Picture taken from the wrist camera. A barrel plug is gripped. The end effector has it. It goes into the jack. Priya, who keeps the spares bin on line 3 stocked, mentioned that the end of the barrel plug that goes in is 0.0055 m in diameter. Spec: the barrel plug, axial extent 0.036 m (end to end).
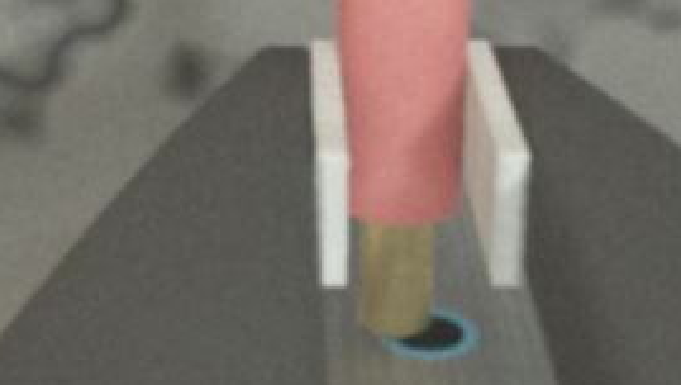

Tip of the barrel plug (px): (395, 328)
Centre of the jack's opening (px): (427, 332)
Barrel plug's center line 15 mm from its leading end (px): (399, 148)
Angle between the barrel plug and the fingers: 90°
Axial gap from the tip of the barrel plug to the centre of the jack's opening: 0.2 mm
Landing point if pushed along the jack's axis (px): (395, 329)
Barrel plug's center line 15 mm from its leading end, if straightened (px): (399, 148)
